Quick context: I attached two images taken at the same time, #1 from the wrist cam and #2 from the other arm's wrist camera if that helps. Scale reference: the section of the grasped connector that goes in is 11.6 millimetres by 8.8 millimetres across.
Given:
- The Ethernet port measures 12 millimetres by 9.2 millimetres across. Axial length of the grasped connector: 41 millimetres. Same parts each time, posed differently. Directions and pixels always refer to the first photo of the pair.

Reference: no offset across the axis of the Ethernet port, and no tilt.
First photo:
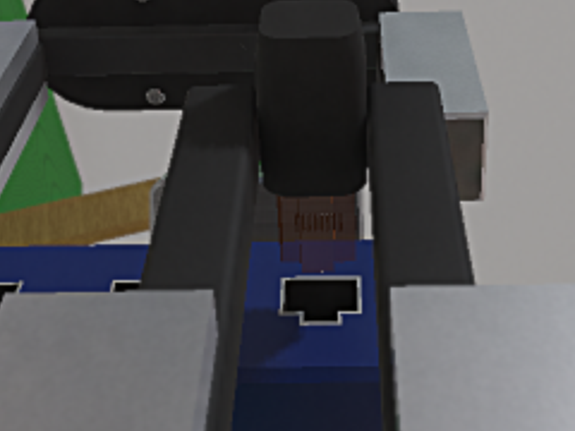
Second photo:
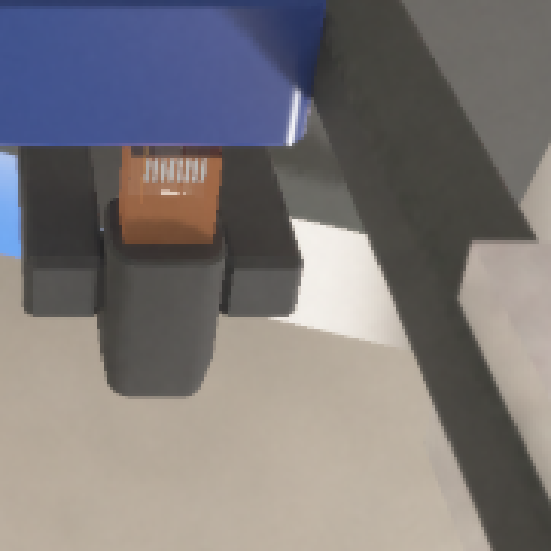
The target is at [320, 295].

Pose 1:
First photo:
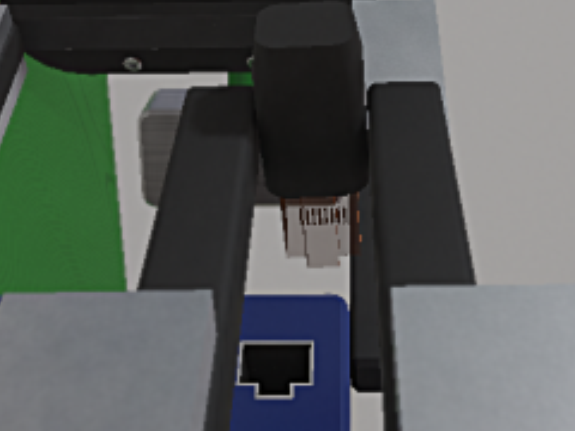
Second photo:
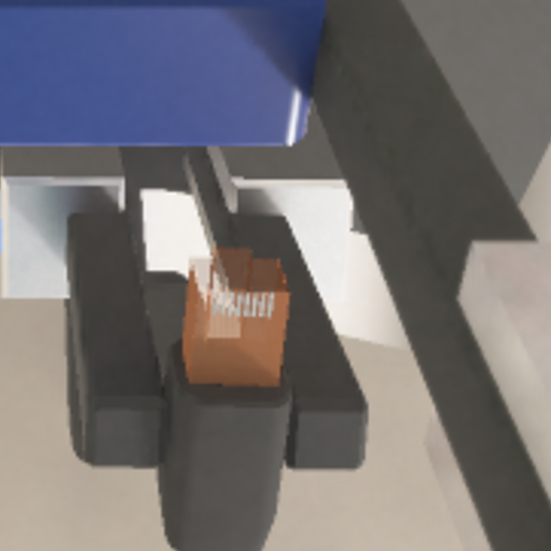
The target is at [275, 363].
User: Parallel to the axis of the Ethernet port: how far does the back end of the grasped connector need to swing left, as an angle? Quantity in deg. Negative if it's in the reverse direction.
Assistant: -1
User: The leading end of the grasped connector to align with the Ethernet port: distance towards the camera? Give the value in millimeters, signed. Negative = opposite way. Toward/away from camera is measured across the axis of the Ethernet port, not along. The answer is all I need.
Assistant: +4
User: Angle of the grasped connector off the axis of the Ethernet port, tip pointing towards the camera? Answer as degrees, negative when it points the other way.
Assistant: +10
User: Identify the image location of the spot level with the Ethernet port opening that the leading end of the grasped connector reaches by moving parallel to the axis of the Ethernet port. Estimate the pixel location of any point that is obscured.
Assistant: [329, 333]

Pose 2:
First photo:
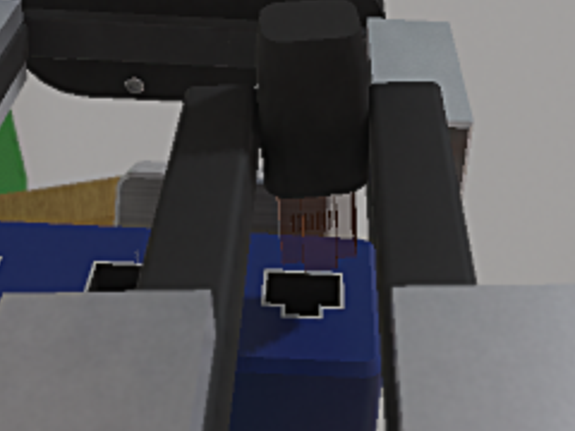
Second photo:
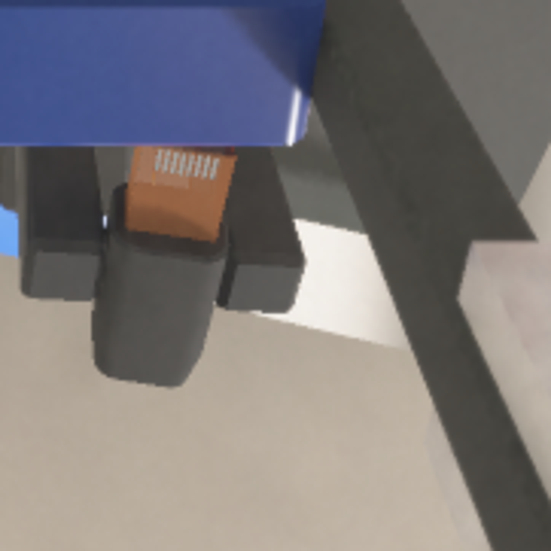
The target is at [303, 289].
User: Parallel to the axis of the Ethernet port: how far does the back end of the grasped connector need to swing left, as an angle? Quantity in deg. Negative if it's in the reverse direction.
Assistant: -4
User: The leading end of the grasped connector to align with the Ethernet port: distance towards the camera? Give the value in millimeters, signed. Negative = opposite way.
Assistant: 0
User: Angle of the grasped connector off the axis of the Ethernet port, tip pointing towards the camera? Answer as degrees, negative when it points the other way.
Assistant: -2
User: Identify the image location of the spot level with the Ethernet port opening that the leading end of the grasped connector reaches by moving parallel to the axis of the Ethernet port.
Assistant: [314, 289]

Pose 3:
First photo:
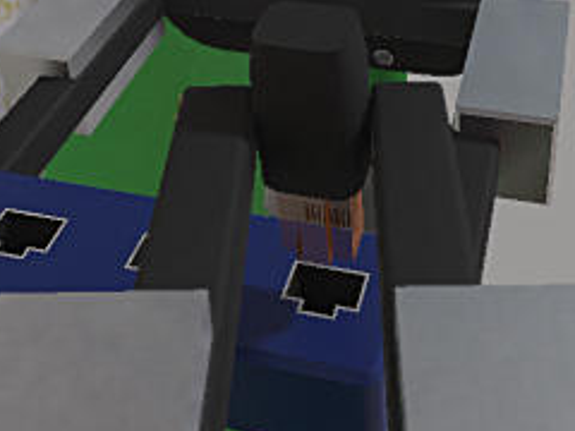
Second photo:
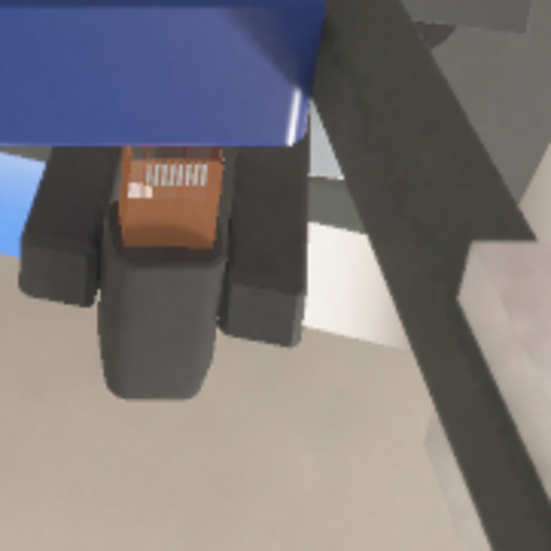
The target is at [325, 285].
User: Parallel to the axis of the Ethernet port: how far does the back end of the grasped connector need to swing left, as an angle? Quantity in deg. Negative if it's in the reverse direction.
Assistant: 0
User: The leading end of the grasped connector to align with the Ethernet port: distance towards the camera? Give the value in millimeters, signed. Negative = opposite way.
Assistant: 0
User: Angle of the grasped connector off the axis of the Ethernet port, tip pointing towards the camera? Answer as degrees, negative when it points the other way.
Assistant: 0
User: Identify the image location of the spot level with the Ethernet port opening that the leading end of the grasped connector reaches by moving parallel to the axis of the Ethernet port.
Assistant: [326, 285]

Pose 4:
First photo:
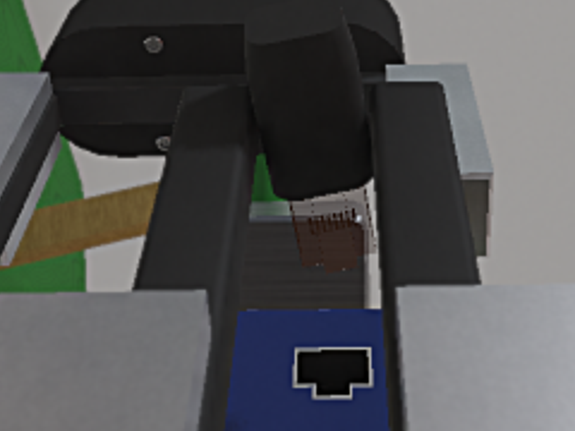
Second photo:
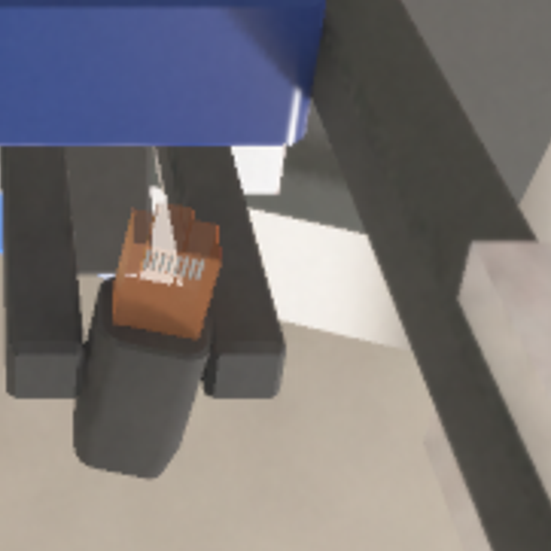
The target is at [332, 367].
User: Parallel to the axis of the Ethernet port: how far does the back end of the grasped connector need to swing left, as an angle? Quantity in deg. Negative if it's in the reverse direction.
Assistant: -7
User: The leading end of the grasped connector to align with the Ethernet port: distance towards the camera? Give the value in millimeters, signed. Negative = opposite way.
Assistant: +1
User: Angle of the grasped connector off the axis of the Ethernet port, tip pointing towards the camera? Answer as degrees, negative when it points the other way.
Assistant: 0
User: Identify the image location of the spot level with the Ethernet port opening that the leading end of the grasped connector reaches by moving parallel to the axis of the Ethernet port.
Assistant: [341, 360]
